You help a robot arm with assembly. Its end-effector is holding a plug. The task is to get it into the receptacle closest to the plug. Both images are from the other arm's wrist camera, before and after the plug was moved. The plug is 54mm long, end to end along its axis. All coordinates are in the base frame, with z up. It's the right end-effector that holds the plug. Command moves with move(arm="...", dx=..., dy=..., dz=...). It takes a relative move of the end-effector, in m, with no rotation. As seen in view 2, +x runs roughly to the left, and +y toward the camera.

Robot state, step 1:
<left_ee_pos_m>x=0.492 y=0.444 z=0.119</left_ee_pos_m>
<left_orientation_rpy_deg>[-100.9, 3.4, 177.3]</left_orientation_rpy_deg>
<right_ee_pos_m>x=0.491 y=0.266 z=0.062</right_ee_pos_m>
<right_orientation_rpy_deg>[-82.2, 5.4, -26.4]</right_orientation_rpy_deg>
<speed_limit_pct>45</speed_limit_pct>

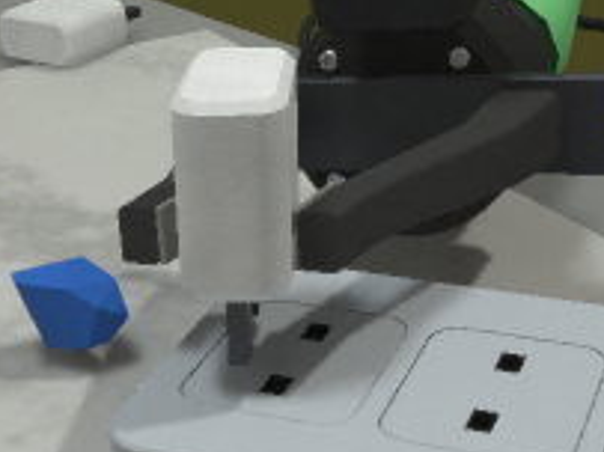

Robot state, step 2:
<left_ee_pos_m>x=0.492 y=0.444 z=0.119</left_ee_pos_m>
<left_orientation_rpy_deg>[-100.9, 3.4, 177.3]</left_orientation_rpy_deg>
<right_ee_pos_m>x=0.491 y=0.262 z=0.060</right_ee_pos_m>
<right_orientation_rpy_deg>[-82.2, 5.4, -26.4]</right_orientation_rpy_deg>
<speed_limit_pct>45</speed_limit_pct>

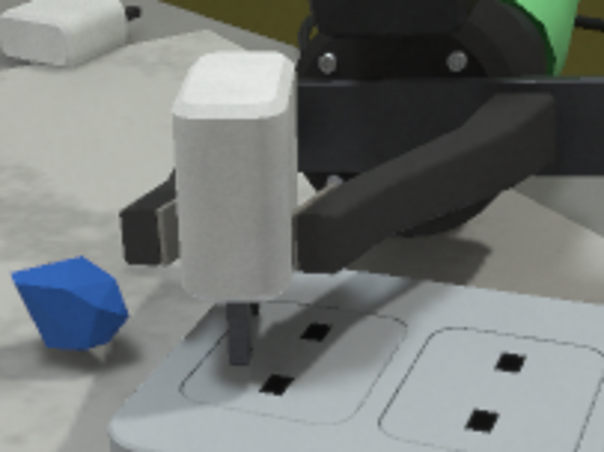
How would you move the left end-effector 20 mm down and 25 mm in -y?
move(arm="left", dx=0.000, dy=-0.025, dz=-0.020)

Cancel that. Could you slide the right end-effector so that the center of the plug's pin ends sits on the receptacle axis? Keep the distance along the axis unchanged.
move(arm="right", dx=-0.010, dy=0.007, dz=0.000)

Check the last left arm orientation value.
[-100.9, 3.4, 177.3]
